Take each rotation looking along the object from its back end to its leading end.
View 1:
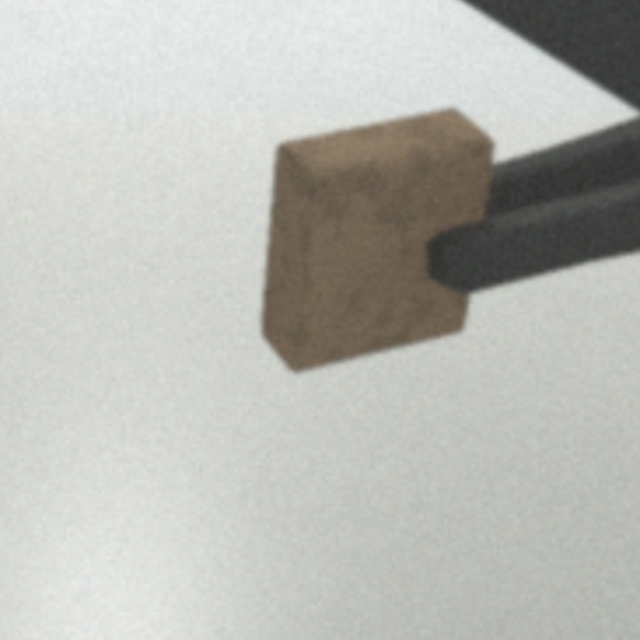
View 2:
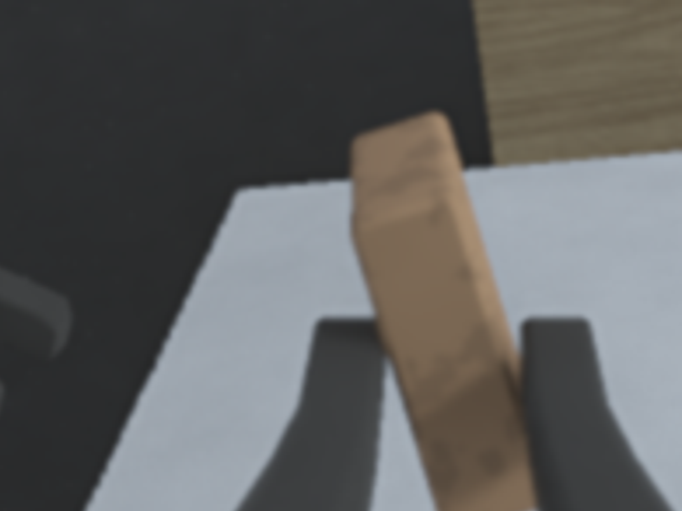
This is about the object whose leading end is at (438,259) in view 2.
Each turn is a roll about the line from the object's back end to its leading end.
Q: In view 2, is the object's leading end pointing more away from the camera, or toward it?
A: Away
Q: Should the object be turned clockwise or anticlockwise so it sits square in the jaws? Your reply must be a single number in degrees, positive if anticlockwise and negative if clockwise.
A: -17
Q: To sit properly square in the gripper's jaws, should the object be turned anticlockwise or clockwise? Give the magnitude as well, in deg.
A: Clockwise, 17°
